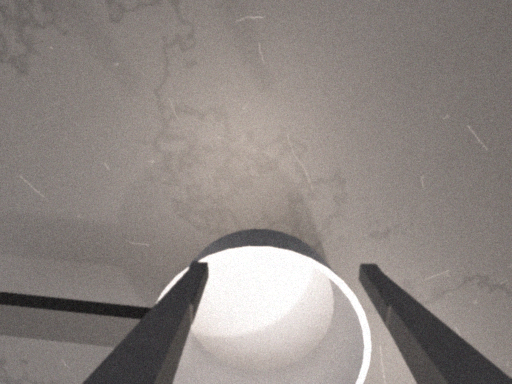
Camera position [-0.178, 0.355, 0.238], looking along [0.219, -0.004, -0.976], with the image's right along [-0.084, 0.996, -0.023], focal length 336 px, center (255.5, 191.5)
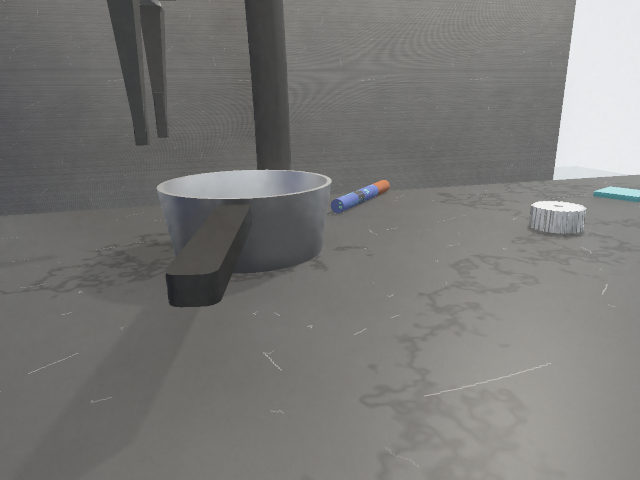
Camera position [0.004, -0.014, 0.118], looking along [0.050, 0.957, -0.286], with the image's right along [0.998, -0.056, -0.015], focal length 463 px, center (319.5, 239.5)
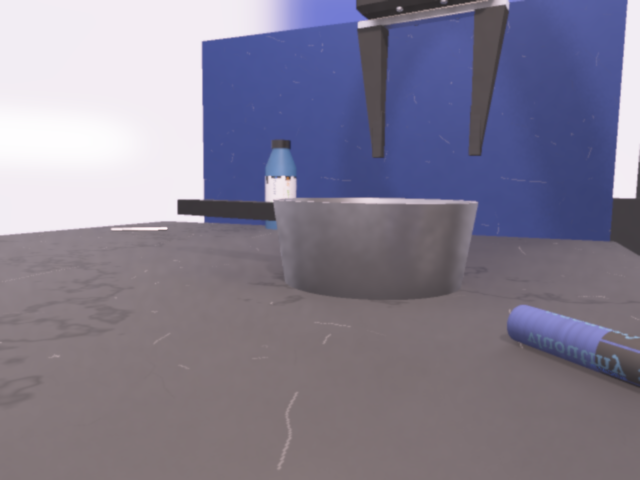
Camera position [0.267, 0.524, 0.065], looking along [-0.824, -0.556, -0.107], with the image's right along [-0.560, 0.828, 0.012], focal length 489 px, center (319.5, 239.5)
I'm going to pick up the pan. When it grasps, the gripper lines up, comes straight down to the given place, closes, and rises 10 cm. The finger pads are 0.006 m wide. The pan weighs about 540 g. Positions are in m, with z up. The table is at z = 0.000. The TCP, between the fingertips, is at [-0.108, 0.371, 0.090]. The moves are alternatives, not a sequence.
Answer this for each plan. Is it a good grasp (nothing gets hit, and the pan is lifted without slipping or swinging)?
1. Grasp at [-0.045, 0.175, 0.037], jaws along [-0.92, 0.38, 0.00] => No
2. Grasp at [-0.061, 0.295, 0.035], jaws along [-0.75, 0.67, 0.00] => No
